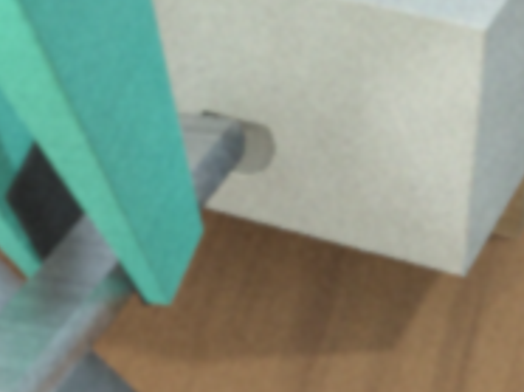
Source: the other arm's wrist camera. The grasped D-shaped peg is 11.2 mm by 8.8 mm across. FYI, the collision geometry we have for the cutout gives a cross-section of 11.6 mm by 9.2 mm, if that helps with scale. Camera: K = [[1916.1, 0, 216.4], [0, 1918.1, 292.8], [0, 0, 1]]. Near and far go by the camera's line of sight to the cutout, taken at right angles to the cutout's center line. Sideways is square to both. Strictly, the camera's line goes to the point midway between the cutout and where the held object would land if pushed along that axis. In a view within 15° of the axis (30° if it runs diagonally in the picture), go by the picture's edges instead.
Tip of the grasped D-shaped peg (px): (209,134)
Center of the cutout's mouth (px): (235,140)
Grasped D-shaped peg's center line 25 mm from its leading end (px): (126,232)
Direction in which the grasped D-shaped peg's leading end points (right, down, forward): [0.42, -0.56, 0.71]
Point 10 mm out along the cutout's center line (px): (205,177)
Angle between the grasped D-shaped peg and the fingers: 70°
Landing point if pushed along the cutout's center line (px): (217,124)
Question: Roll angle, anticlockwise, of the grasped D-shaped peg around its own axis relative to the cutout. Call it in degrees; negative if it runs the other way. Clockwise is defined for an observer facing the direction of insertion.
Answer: +9
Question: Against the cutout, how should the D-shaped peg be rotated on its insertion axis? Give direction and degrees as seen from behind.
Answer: Clockwise 9°
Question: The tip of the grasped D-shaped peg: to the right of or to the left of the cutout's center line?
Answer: Left
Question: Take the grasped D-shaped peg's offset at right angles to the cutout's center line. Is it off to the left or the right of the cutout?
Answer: left
